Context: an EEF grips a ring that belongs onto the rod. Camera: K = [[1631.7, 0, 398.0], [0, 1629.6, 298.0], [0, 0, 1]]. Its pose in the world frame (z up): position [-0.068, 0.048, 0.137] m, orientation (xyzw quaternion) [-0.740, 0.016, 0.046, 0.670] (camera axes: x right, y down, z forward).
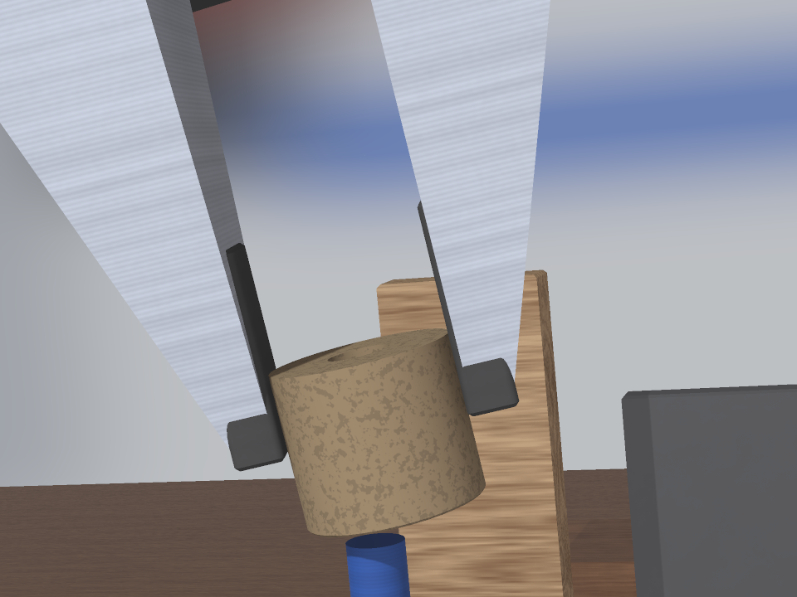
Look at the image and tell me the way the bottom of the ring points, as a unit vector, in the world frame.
[0.15, 0.01, -0.99]
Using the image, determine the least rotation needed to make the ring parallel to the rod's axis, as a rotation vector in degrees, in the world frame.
[0, 9, 0]
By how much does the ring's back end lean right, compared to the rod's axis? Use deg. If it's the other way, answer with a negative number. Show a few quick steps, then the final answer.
Bottom at [397, 507]
20 mm back along its center line: [358, 354]
If it were straight, that would be at [382, 350]
The difference has a component of 23.9 px left
At about 8.03 px/mm, that's 23.9 / 8.03 = 3.0 mm
Its back end leans asin(3.0 / 20) = 9° that way, so its bottom points right
Answer: -9
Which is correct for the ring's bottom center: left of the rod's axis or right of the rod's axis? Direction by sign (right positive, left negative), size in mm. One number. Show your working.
Bottom at [397, 507], rod at [375, 540]
Gap along the axis ≈ 3.8 mm
Pushed straight on, it lands at [399, 537]
Its miss has a component of 24.8 px right
Scale that way ≈ 7.95 px/mm
Offset = 24.8 / 7.95 = 3.1 mm
Answer: 3.1
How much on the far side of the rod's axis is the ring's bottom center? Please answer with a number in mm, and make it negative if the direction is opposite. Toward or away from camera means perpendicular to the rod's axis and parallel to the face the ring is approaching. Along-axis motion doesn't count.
0.7
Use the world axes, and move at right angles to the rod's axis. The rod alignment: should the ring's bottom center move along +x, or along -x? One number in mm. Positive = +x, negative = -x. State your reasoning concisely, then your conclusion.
Move right ≈ -3.1 mm, along [1.00, 0.07, 0.00]
Move farther from the camera ≈ -0.7 mm, along [-0.07, 1.00, 0.00]
x: -3.1 × 1.0 + -0.7 × -0.07 = -3.1 mm
Answer: -3.1
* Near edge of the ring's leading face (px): [399, 528]
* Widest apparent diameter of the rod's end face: 60 px
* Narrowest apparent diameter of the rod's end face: 14 px
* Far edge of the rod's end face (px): [374, 533]
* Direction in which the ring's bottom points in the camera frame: [0.24, 0.97, 0.10]
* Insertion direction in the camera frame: [0.09, 0.99, 0.10]
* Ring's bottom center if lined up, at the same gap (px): [372, 510]
